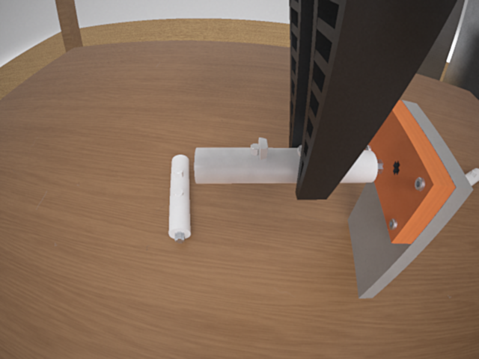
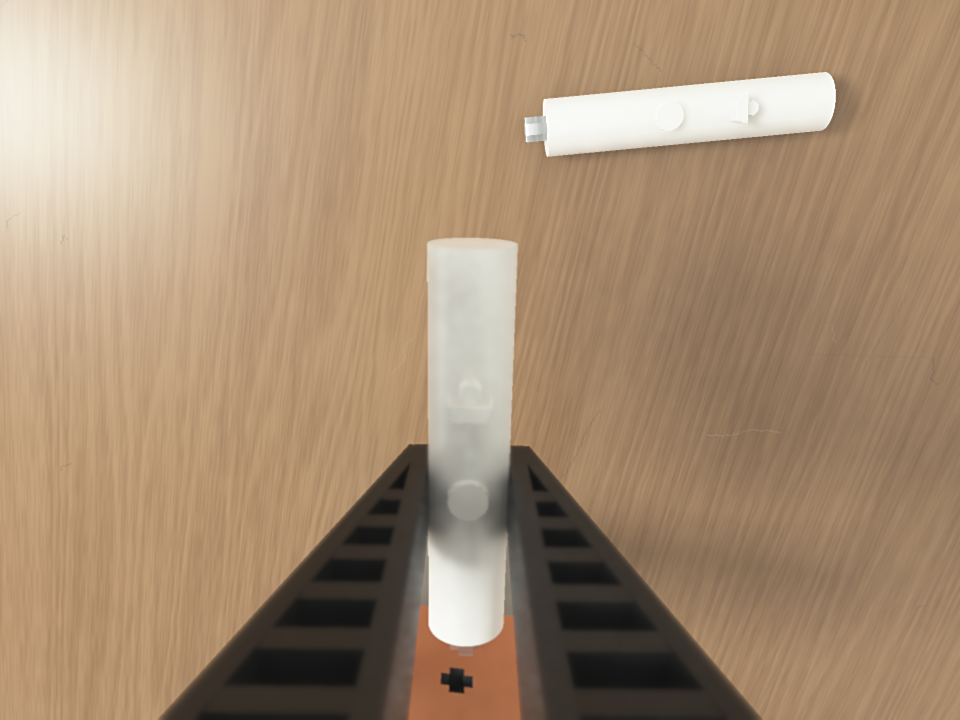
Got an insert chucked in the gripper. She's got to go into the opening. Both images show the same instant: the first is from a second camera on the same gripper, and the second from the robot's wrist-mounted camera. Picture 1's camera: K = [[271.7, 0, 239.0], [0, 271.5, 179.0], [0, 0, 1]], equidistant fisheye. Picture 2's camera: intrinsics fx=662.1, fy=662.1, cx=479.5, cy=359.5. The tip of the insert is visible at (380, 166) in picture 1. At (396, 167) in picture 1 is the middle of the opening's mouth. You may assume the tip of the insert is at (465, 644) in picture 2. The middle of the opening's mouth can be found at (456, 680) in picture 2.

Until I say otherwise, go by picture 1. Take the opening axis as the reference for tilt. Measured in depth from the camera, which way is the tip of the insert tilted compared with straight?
Away from the camera
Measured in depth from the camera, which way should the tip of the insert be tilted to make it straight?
Toward the camera
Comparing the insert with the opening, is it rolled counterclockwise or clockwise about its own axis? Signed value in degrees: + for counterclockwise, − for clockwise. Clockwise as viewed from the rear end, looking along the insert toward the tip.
0
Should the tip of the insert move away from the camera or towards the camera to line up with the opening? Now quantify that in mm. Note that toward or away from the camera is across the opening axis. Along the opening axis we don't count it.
towards, 1.0 mm
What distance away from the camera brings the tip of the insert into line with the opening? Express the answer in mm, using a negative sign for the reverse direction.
-1.0
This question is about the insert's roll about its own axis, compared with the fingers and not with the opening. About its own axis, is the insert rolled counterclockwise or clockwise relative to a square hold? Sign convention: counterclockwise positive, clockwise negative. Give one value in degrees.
0
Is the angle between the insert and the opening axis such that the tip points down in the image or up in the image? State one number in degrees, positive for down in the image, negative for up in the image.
-5
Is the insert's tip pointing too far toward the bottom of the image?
No
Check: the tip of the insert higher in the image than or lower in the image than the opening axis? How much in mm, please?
lower, 0.3 mm
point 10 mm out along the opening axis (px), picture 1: (375, 165)
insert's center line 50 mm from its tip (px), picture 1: (260, 165)
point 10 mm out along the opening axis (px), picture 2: (464, 636)
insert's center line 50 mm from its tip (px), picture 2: (470, 388)
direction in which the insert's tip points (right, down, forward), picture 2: [-0.02, 0.95, 0.30]
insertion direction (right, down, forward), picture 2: [-0.16, 0.94, 0.30]
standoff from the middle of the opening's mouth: 7.4 mm
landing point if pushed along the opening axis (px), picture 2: (459, 677)
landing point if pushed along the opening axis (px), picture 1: (395, 168)
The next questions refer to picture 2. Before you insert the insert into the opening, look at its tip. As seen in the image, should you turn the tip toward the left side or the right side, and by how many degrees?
The left side, 8 degrees
